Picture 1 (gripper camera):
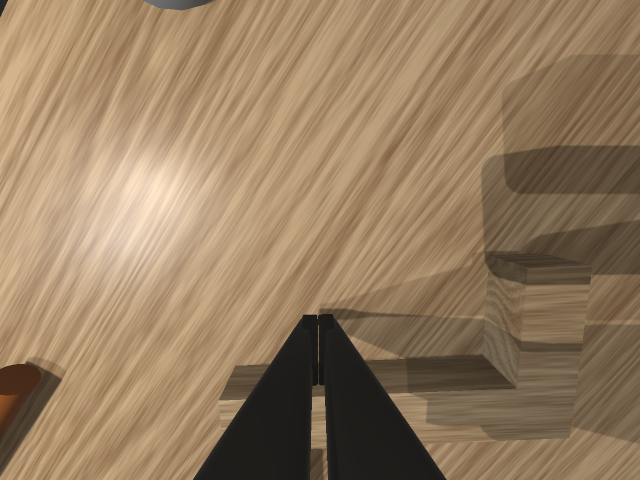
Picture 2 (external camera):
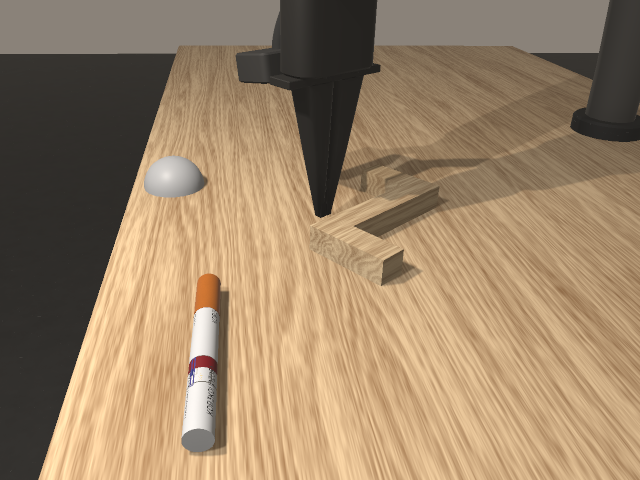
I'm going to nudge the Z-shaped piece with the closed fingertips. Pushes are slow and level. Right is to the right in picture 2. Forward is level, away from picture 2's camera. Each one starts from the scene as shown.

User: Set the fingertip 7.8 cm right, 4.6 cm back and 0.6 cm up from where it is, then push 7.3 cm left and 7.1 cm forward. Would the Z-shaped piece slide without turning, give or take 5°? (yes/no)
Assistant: no

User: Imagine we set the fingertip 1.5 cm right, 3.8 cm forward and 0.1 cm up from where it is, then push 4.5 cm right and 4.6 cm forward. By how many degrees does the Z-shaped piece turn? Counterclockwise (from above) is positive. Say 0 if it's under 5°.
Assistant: -12

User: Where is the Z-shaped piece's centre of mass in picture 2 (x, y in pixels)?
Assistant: (378, 215)

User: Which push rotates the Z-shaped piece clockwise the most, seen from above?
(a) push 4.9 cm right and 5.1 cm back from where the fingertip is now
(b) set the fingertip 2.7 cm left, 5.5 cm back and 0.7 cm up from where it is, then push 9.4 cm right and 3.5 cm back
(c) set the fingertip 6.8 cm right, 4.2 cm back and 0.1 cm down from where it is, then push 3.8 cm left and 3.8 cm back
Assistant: (c)

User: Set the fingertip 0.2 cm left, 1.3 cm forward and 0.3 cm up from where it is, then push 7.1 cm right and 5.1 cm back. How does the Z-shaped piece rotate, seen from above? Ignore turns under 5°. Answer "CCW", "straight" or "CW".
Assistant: CCW

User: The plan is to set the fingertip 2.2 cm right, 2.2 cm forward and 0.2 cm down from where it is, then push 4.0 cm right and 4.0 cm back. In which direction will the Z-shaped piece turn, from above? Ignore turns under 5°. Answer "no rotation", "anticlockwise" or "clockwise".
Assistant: no rotation

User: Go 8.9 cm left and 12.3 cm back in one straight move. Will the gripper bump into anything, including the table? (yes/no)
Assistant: yes

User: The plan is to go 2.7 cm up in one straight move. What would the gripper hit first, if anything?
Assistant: Nothing

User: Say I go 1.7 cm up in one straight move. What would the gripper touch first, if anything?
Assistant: Nothing

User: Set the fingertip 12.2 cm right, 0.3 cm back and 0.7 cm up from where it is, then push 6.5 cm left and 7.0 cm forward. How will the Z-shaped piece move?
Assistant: It slides, and turns counterclockwise by about 35° (seen from above).

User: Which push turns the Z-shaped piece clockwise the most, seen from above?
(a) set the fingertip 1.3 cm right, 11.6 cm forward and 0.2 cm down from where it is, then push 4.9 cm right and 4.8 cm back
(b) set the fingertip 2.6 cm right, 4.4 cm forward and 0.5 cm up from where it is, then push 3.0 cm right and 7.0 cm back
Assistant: (a)

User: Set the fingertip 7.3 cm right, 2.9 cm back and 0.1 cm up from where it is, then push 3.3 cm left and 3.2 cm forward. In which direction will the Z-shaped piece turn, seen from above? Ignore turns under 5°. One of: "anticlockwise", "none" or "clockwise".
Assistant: none

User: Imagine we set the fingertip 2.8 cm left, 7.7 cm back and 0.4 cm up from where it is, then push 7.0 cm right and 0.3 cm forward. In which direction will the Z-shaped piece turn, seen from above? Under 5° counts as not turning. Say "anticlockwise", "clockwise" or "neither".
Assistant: anticlockwise

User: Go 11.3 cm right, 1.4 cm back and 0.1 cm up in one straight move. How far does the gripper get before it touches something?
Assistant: About 2.5 cm
